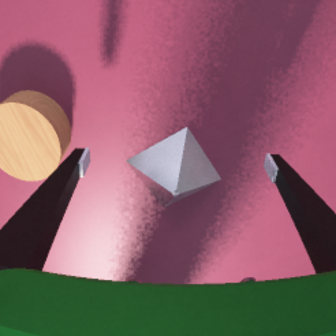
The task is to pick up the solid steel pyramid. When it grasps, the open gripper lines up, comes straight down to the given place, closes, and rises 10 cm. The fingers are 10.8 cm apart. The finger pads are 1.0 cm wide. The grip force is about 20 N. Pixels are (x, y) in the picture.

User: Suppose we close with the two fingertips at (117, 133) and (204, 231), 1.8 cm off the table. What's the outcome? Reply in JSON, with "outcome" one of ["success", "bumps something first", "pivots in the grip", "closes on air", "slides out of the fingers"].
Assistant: {"outcome": "slides out of the fingers"}
